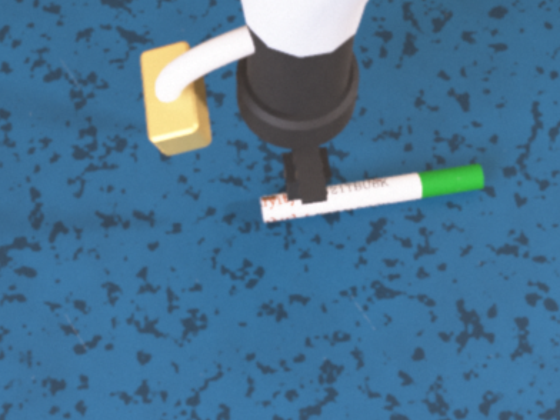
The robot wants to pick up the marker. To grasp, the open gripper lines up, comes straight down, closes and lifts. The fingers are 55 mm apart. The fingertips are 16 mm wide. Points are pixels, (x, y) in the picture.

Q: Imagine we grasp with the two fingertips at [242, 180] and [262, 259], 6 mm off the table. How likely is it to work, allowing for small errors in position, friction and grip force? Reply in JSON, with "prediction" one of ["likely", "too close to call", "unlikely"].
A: {"prediction": "too close to call"}
